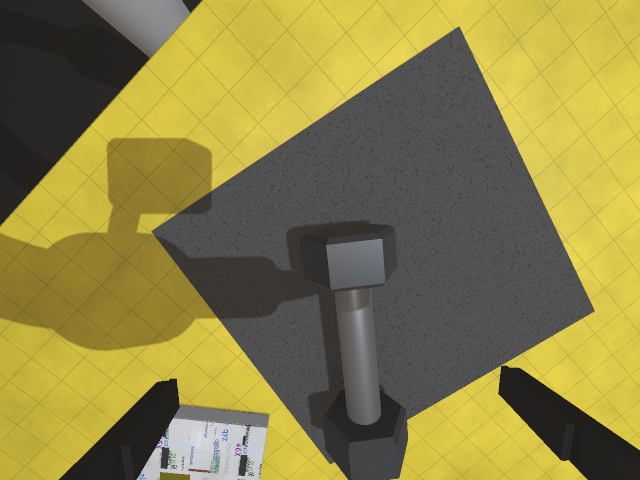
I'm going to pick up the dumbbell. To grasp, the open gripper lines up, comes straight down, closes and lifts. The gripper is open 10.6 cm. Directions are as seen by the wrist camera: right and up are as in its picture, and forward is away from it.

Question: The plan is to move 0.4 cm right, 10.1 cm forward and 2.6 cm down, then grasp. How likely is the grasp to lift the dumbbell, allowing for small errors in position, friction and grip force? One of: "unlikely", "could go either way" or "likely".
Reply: likely

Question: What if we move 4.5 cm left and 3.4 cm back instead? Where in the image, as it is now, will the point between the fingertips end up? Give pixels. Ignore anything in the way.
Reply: (139, 471)

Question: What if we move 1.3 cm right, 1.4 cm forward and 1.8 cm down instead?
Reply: (373, 413)
